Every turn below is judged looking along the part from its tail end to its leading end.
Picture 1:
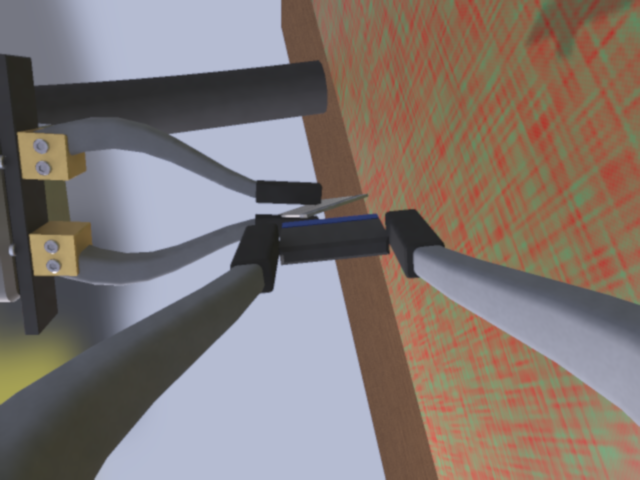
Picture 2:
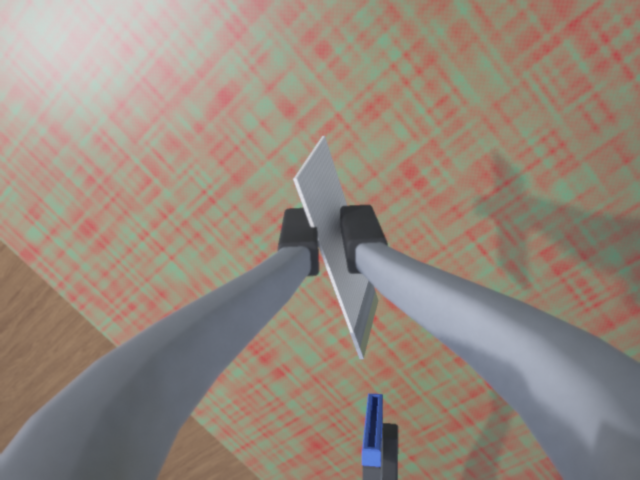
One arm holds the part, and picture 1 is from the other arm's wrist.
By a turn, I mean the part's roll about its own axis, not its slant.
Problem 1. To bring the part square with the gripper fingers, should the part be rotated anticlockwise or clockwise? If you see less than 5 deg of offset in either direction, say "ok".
Anticlockwise
